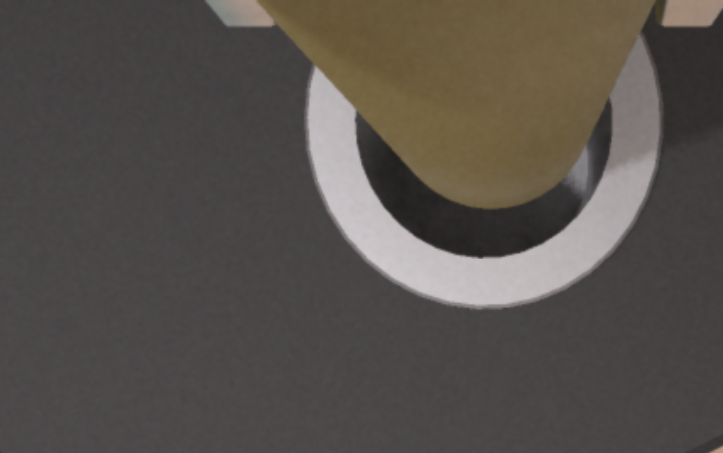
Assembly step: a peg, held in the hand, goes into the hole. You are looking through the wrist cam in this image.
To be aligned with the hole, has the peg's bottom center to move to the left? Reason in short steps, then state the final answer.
Bottom at (490, 100), hole at (483, 126)
Gap along the axis ≈ 2.3 mm
Pushed straight in, it lands at (491, 104)
Its miss has a component of 7.6 px to the right
Scale that way ≈ 10.46 px/mm
Offset = 7.6 / 10.46 = 0.7 mm
So: yes
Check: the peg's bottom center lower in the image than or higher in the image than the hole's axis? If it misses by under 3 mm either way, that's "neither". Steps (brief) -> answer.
Bottom at (490, 100), hole at (483, 126)
Gap along the axis ≈ 2.3 mm
Pushed straight in, it lands at (491, 104)
Its miss has a component of 21.8 px toward the top of the picture
Scale that way ≈ 11.04 px/mm
Offset = 21.8 / 11.04 = 2.0 mm
So: neither
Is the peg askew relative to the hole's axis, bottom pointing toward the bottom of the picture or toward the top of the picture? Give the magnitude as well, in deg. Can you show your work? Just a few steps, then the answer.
Bottom at (490, 100)
30 mm back along its center line: (479, 21)
If it were straight, that would be at (479, 22)
The difference has a component of 0.8 px toward the top of the picture
At about 16.36 px/mm, that's 0.8 / 16.36 = 0.0 mm
Its tail end leans asin(0.0 / 30) = 0° that way
So: 0°
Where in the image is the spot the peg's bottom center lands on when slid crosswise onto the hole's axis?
(483, 122)
